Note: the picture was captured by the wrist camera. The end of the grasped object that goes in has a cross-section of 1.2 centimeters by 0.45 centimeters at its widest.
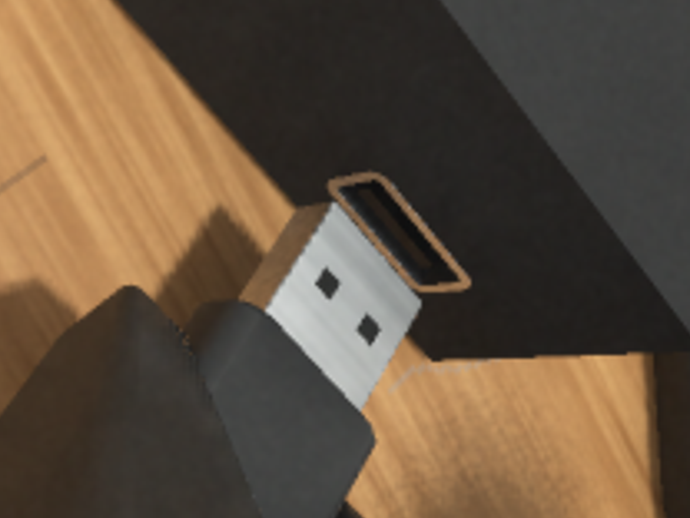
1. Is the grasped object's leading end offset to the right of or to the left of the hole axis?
Left
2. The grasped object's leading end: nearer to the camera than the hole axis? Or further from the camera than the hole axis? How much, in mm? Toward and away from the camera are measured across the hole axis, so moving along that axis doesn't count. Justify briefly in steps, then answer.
Tip at (360, 254), hole at (399, 234)
Gap along the axis ≈ 6.3 mm
Pushed straight in, it lands at (395, 198)
Its miss has a component of 30.0 px nearer to the camera
Scale that way ≈ 6.91 px/mm
Offset = 30.0 / 6.91 = 4.3 mm
So: 4.3 mm nearer
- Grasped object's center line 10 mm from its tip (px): (301, 351)
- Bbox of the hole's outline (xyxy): [334, 178, 463, 286]
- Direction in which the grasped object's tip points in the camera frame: [0.54, -0.74, 0.39]
